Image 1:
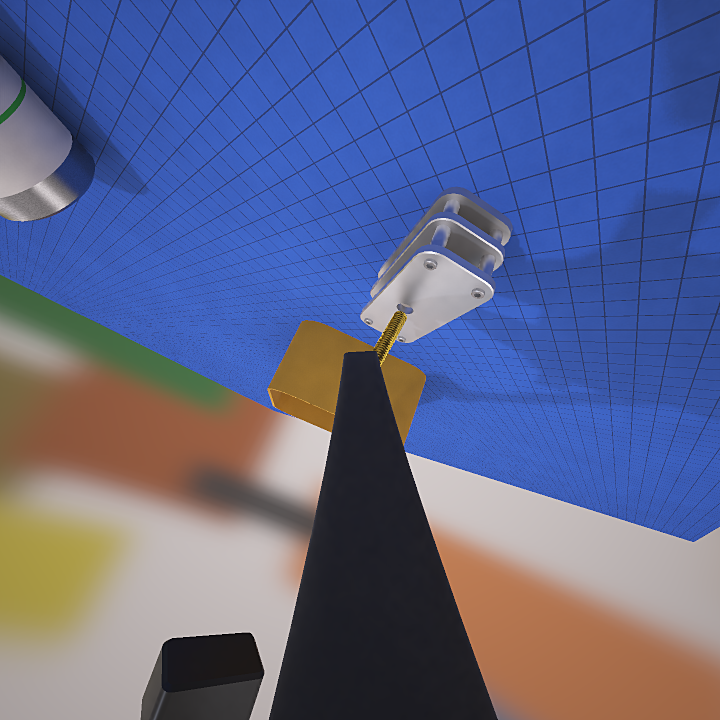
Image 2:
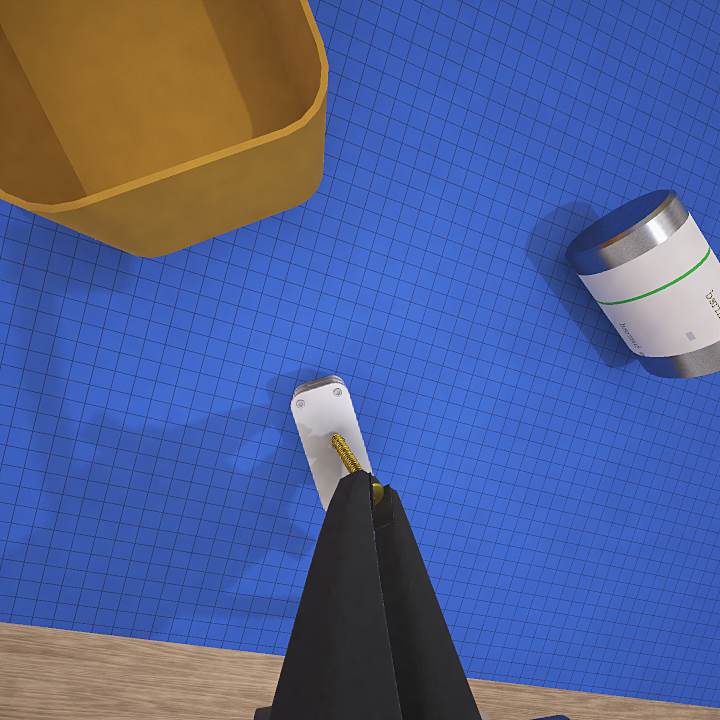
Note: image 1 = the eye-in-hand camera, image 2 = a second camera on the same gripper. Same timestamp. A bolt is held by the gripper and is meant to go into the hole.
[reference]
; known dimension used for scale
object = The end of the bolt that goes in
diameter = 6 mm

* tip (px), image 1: [400, 316]
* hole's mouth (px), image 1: [404, 308]
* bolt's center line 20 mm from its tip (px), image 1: [383, 345]
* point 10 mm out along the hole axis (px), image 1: [397, 328]
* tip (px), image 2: [335, 438]
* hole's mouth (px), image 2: [338, 443]
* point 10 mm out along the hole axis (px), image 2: [340, 450]
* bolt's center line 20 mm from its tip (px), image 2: [350, 462]
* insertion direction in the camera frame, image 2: [-0.14, -0.09, 0.99]
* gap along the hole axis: 0.0020 m
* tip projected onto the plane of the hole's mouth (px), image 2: [335, 437]
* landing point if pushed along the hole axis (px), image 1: [402, 312]
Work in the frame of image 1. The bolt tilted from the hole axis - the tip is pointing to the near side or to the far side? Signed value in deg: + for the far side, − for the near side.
21
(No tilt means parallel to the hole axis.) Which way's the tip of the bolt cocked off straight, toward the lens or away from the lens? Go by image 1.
Away
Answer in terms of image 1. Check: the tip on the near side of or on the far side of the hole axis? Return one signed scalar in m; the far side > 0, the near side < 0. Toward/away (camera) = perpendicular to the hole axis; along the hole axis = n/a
0.0035
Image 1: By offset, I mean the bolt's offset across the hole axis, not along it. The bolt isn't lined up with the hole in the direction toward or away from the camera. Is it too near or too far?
Too far
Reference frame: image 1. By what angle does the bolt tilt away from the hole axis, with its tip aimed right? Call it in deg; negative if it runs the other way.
5
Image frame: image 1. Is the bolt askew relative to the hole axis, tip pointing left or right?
right
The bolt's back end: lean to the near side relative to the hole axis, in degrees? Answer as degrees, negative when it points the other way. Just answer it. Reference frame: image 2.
-17
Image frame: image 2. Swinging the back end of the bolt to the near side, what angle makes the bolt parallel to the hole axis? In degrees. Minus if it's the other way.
17
